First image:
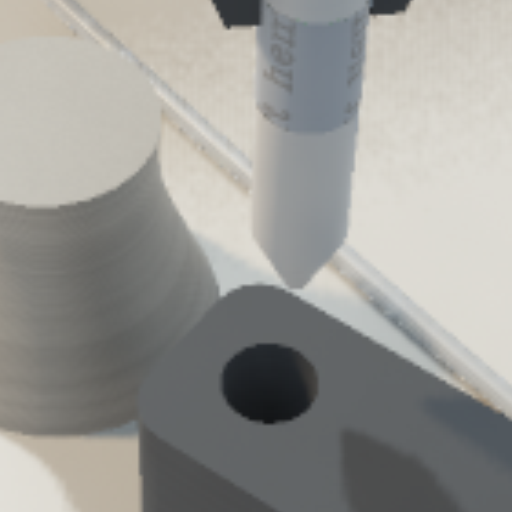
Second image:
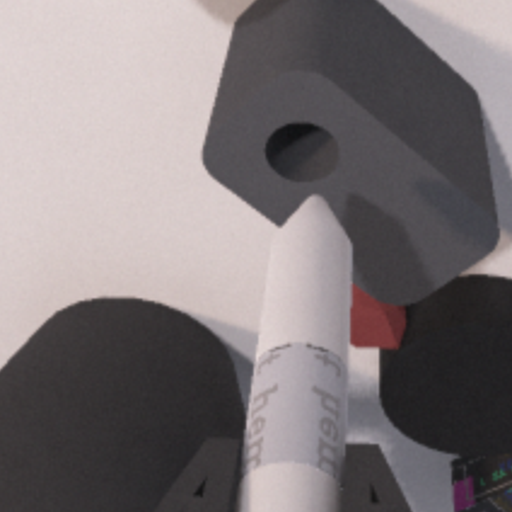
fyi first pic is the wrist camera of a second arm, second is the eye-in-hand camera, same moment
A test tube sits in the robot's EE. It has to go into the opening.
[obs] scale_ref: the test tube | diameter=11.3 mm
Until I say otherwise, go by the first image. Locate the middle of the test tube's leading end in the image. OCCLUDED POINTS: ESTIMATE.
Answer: [295, 280]
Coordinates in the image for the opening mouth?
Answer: [269, 383]
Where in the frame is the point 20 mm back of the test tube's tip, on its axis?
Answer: [303, 168]
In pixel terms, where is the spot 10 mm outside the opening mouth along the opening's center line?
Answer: [272, 334]
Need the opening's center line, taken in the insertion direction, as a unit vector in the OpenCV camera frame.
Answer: [-0.05, 0.60, 0.80]
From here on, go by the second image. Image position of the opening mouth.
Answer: [302, 153]
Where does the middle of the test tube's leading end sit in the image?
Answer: [315, 202]
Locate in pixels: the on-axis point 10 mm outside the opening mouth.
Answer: [298, 192]
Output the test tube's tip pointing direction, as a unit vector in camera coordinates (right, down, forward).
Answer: [0.06, -0.56, 0.83]
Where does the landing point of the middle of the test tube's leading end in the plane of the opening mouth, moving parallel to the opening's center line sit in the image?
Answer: [321, 137]
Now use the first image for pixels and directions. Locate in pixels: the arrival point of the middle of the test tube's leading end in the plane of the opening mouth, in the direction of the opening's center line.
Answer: [290, 359]
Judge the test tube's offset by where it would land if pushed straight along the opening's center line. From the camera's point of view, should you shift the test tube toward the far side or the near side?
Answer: The near side
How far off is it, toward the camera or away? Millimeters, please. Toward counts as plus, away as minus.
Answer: -3.8 mm
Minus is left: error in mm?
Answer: 2.4 mm
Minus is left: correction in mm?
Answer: -2.4 mm
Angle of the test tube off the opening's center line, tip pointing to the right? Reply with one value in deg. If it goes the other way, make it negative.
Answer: 0
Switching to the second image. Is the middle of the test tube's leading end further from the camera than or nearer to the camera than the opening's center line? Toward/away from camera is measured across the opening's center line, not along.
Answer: Nearer
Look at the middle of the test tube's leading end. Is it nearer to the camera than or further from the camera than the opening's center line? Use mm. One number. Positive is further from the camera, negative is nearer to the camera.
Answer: -3.4
